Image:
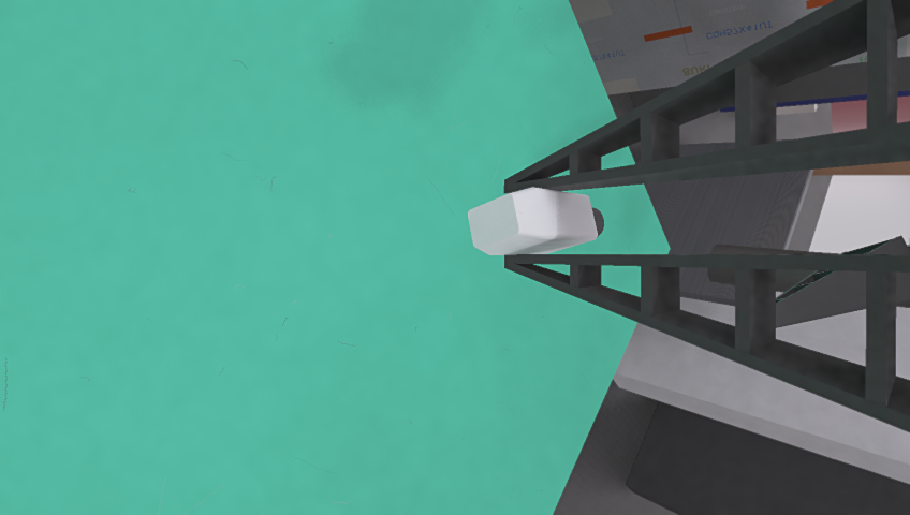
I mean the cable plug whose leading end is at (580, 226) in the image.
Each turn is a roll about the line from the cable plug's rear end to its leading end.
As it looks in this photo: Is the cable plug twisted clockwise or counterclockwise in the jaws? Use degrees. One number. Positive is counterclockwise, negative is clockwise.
14
